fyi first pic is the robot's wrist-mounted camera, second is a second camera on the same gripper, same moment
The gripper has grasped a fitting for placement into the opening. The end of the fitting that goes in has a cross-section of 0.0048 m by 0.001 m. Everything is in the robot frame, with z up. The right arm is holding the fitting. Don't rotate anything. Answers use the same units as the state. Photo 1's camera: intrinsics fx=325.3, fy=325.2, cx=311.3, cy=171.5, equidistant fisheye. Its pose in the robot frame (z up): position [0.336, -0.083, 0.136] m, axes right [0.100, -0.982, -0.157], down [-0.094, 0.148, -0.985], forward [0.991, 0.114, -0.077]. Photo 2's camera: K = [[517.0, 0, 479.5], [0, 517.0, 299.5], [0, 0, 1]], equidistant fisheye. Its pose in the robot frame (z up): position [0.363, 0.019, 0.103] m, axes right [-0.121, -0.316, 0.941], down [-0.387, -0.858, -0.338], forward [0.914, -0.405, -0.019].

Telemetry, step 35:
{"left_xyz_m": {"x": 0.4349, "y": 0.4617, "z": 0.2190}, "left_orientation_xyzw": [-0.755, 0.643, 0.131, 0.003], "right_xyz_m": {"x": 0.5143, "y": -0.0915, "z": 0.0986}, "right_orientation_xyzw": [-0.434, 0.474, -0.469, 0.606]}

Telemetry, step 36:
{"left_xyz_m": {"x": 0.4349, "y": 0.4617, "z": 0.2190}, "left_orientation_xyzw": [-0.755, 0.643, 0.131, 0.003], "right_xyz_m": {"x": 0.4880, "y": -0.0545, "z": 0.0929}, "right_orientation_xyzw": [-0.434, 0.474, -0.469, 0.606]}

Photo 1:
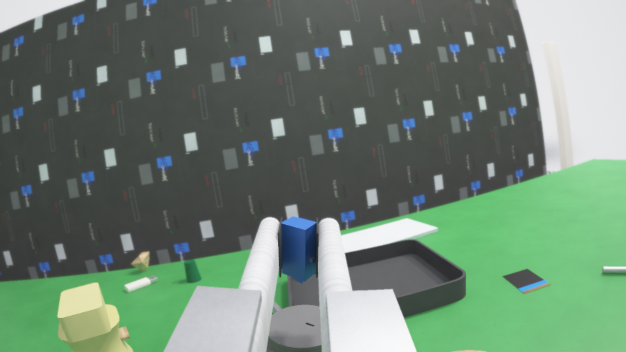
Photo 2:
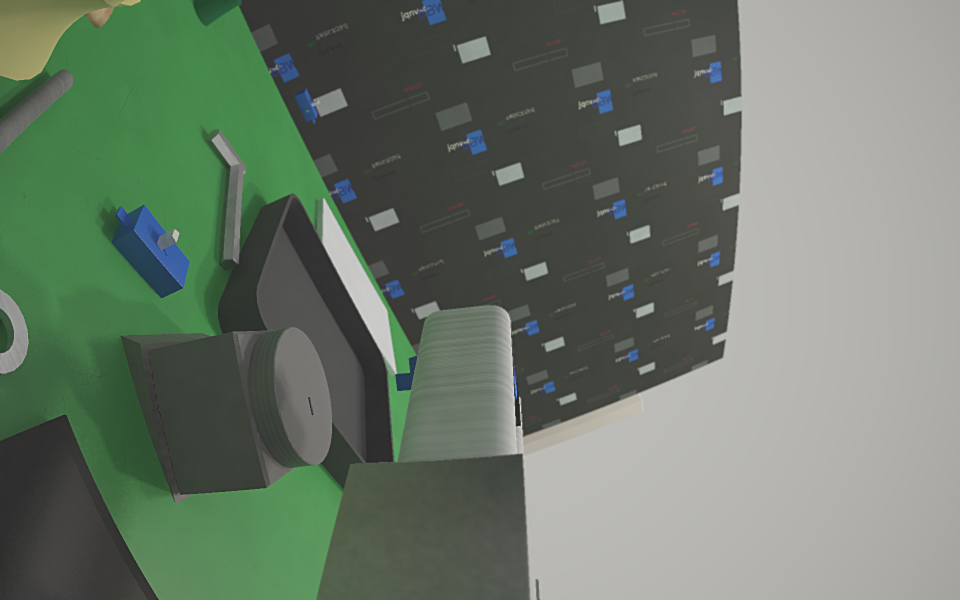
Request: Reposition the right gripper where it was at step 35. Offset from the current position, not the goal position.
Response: {"x": 0.0263, "y": -0.0370, "z": 0.0057}

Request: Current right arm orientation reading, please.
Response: [-0.434, 0.474, -0.469, 0.606]

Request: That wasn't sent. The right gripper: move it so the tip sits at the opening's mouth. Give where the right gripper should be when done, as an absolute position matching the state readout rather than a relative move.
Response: {"x": 0.4920, "y": -0.0550, "z": 0.0645}

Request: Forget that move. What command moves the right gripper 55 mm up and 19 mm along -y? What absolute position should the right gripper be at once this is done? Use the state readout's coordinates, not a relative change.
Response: {"x": 0.4880, "y": -0.0735, "z": 0.1479}
